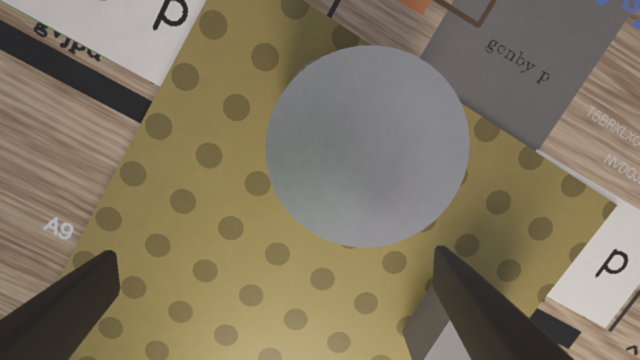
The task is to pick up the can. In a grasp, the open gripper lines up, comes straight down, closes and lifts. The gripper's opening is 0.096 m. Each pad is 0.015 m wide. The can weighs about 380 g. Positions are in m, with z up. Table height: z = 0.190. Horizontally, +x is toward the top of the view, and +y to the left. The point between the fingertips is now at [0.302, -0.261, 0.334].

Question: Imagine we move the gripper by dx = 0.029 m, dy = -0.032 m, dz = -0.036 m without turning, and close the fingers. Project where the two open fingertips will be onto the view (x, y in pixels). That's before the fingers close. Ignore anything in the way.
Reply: [235, 153] and [498, 151]

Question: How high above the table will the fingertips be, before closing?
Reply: 0.109 m

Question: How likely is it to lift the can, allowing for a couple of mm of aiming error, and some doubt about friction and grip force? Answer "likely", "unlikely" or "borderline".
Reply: borderline
